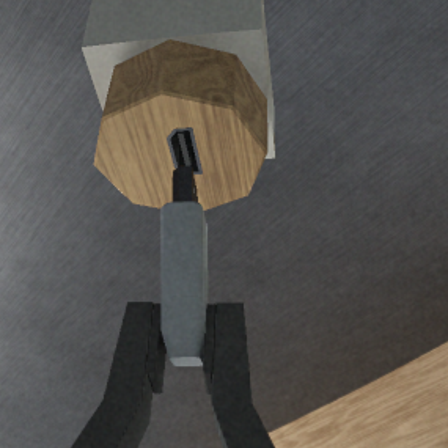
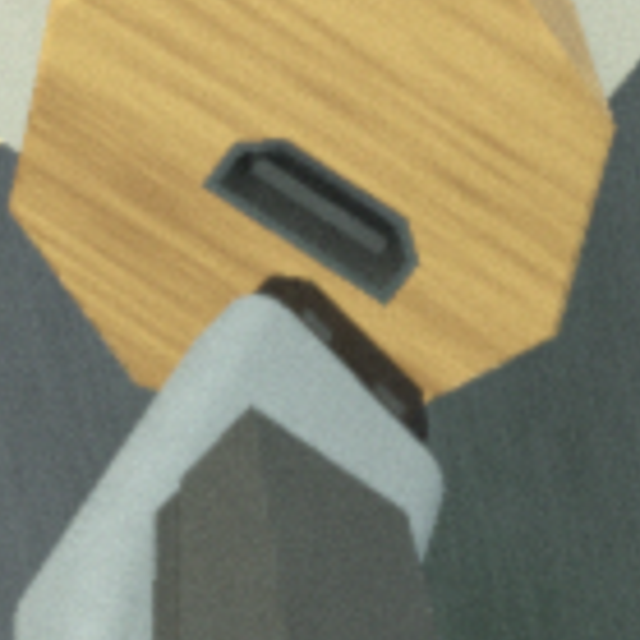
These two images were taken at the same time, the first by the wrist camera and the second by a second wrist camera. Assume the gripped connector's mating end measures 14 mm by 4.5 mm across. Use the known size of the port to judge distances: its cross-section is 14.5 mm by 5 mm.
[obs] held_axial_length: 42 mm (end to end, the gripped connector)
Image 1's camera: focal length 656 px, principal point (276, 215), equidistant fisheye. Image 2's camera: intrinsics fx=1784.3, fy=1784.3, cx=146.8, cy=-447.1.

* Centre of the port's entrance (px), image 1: (184, 152)
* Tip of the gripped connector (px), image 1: (185, 179)
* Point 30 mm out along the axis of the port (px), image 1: (174, 252)
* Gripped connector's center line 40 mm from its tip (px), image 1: (186, 353)
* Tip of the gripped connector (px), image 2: (345, 354)
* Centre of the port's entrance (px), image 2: (319, 212)
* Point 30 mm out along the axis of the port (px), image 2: (321, 511)
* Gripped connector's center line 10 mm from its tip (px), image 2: (308, 430)
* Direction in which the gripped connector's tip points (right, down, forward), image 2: [0.33, -0.04, 0.94]
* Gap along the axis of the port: 12 mm
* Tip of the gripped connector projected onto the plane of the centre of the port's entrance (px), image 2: (342, 252)
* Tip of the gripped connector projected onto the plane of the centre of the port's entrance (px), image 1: (188, 142)
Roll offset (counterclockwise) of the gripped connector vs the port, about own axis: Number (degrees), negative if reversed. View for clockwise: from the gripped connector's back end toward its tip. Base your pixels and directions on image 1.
-5
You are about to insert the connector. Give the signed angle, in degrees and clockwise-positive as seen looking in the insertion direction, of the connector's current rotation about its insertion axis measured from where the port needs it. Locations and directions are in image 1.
+5°
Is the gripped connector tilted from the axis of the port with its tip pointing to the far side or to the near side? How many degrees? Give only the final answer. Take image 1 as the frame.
Near side, 16°
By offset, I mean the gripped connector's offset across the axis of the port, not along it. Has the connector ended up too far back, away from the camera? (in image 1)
No
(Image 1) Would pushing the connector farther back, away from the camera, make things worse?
No
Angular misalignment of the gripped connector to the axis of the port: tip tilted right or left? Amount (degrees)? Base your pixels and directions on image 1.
Left, 5°
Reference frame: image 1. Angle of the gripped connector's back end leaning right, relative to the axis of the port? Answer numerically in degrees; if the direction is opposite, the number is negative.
5
